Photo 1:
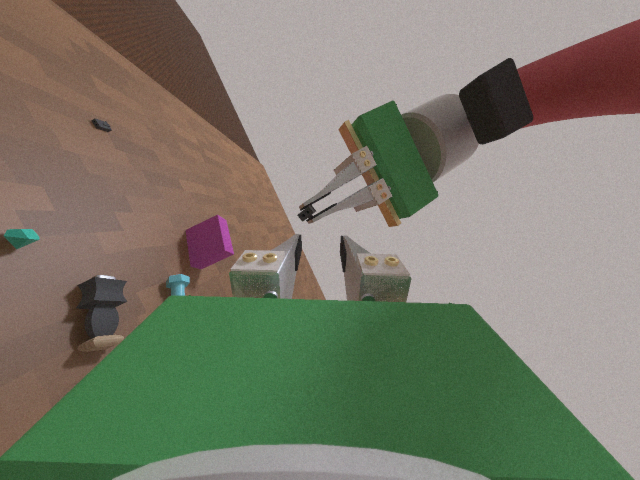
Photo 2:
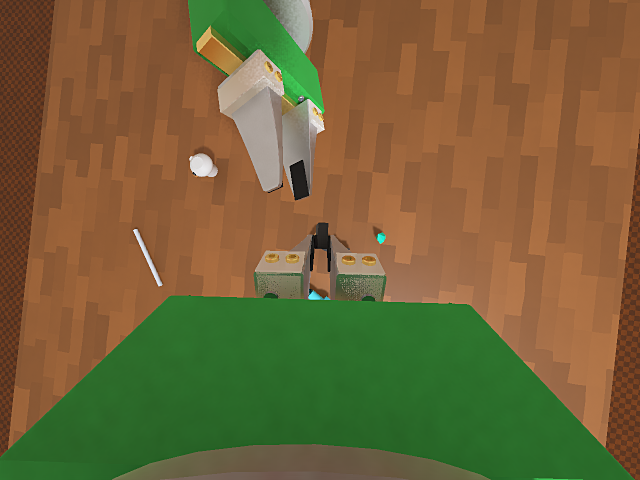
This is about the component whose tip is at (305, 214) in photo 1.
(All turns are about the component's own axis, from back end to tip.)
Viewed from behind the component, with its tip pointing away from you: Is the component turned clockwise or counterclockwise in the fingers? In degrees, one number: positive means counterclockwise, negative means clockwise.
-8
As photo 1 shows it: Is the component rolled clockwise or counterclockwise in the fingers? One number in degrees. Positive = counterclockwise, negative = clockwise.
8
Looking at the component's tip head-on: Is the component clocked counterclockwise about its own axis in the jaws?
Yes
